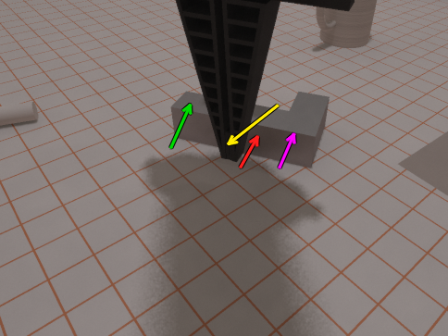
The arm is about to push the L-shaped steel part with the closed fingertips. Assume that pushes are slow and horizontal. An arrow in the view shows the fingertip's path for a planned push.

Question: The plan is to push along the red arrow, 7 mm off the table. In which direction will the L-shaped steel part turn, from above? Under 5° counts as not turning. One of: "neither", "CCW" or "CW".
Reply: neither
